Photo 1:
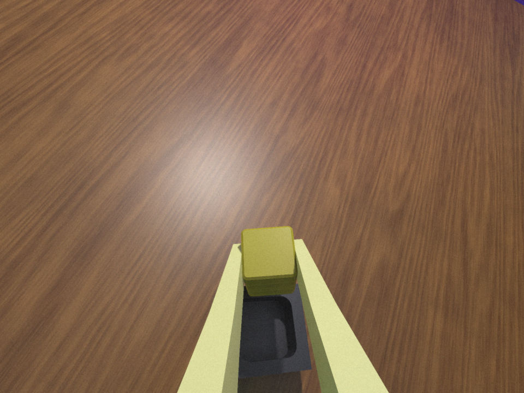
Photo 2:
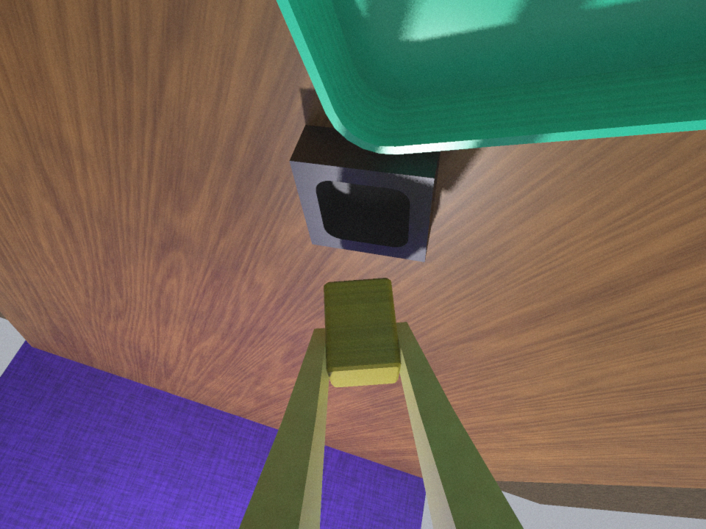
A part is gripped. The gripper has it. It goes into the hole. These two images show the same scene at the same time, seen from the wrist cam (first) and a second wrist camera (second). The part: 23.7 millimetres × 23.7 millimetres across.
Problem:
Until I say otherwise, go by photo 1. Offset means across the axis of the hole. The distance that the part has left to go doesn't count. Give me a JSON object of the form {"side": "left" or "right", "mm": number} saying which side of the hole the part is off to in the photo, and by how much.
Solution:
{"side": "left", "mm": 2.7}
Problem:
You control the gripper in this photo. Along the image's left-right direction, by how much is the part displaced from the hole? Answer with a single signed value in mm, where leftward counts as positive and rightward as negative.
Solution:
+2.7 mm
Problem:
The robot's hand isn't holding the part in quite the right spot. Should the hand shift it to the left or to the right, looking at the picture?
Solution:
It should shift it to the right.
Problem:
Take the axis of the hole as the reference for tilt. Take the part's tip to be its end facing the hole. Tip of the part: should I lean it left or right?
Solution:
Left.
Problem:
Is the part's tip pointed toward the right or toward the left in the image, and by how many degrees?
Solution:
Toward the right, 17°
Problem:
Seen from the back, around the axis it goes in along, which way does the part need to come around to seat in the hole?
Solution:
Counterclockwise
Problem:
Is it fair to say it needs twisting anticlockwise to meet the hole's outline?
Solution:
Yes
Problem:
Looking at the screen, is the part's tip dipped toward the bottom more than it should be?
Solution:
Yes
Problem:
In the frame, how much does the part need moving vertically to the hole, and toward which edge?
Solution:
25.0 mm, toward the bottom edge
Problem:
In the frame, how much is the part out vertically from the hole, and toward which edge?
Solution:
25.0 mm, toward the top edge
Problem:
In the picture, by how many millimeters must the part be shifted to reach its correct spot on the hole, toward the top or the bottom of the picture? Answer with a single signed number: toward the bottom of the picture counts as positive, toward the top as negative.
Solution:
+25.0 mm
